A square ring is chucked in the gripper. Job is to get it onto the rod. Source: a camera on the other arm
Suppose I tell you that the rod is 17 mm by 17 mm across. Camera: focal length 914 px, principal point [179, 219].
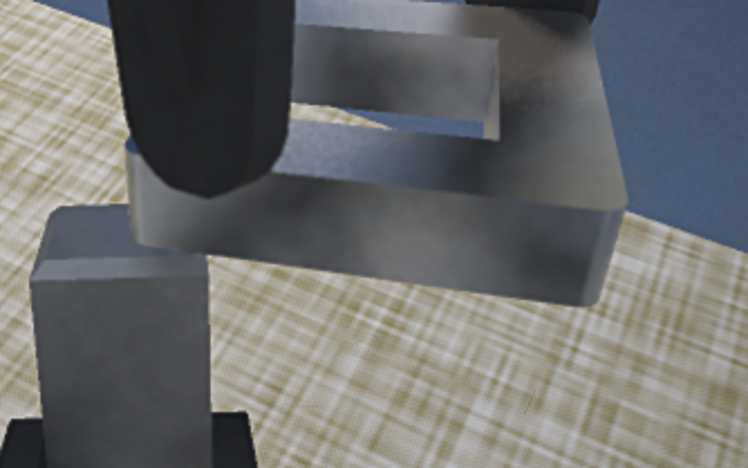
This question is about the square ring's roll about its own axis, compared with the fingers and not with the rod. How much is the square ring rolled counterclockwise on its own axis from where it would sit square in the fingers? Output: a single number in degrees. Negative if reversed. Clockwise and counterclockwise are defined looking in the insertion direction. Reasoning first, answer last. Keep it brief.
Across its leading end, its midline runs from [184, 139] to [581, 183]
Square in the fingers, that would run from [228, 100] to [559, 237]
So it's rolled about 30° counterclockwise
Answer: 30
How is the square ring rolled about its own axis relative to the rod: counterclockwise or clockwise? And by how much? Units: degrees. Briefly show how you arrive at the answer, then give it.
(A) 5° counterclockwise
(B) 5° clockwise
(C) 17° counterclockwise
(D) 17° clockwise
Across its leading end, its midline runs from [184, 139] to [581, 183]
Matched to the rod, that would run from [177, 167] to [568, 153]
So it's rolled about 17° clockwise
Answer: D
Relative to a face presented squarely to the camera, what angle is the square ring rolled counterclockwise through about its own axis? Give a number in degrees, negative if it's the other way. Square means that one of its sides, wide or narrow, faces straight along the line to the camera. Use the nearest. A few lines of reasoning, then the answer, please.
Across its leading end, its midline runs from [184, 139] to [581, 183]
Square to the camera, that would run from [181, 143] to [580, 178]
So it's rolled about 3° clockwise
Answer: -3
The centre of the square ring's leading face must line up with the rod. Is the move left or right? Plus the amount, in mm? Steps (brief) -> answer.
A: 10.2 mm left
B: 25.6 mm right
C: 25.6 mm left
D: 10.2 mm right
Leading end at [372, 160], rod at [122, 228]
Gap along the axis ≈ 5.8 mm
Pushed straight on, it lands at [369, 212]
Its miss has a component of 247.7 px right
Scale that way ≈ 9.68 px/mm
Offset = 247.7 / 9.68 = 25.6 mm
Answer: C
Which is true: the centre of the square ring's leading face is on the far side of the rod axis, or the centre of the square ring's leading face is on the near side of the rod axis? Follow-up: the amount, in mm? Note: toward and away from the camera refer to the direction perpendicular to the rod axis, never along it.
Far side, 4.6 mm
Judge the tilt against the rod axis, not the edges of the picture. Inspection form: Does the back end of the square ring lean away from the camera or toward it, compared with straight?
The back end leans 12° toward the camera.
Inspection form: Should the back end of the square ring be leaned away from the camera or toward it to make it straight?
The back end should be leaned 12° away from the camera.
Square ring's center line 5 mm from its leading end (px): [377, 116]
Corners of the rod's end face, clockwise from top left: [60, 205], [189, 201], [193, 255], [44, 259]
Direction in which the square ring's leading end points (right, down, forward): [0.03, 0.83, 0.56]
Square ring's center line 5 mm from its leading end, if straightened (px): [375, 112]
